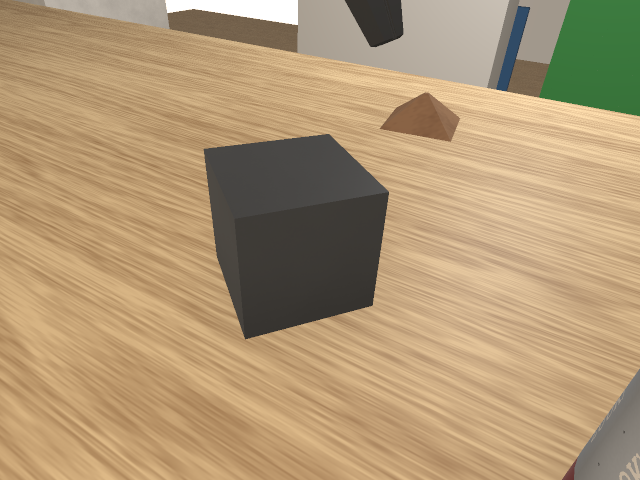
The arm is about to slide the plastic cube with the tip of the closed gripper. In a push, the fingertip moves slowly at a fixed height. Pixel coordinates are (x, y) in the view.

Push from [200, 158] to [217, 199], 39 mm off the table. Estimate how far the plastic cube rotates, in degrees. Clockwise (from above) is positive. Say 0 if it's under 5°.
-15
